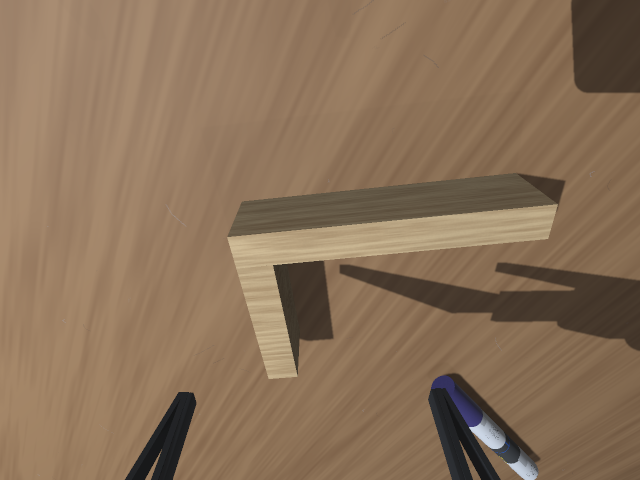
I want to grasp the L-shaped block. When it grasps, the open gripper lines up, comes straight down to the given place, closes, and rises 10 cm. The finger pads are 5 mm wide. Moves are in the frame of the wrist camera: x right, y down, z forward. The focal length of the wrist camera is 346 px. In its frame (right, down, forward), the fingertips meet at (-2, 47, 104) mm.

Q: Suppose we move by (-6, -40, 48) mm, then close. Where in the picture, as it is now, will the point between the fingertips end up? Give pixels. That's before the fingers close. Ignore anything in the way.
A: (300, 254)

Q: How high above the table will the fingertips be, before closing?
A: 20 mm

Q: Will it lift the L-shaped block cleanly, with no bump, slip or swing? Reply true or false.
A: true

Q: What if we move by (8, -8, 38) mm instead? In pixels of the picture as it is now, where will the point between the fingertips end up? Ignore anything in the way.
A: (334, 335)

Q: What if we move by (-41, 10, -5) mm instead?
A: (170, 439)
